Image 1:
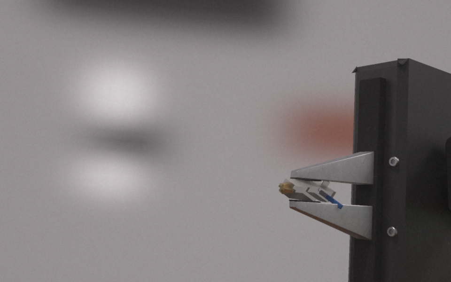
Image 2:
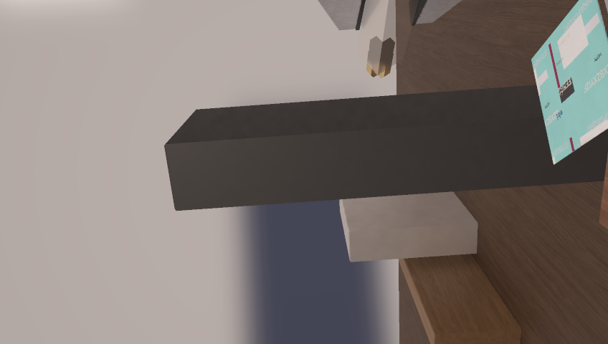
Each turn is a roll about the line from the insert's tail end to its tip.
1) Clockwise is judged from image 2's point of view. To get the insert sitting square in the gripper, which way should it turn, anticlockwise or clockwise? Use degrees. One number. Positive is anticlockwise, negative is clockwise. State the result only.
-31

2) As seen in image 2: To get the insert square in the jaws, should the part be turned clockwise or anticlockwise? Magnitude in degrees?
clockwise, 31°
